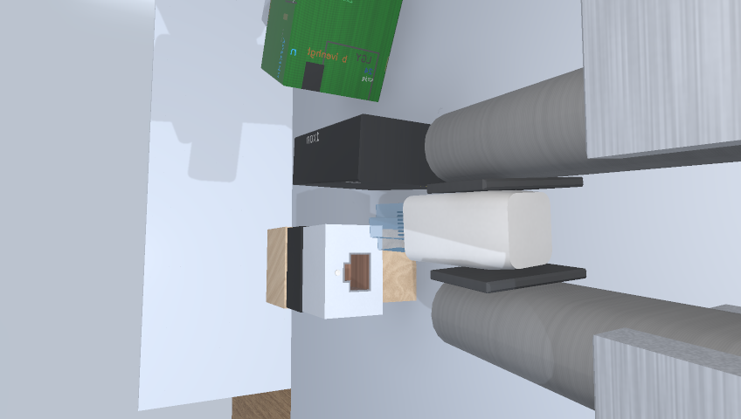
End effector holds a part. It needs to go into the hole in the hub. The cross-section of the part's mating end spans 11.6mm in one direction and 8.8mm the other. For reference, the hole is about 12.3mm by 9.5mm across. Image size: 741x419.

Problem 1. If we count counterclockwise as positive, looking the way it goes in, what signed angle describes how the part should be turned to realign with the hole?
-5°

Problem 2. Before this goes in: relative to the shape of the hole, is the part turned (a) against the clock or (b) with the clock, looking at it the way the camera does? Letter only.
a

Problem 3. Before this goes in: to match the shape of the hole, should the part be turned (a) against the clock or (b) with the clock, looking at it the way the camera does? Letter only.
b

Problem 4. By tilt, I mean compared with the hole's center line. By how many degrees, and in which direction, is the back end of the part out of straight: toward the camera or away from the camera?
6°, away from the camera

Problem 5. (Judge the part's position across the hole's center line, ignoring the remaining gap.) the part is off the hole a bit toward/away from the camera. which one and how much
toward, 13.7 mm

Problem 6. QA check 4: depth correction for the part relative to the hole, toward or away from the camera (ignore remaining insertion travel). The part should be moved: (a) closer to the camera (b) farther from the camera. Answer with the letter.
b

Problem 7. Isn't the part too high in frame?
Yes

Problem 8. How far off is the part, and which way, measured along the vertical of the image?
13.7 mm toward the top

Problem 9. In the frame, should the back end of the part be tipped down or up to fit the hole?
up

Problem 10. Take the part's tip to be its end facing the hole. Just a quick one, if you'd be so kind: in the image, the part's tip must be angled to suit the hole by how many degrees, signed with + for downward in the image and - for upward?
+3°
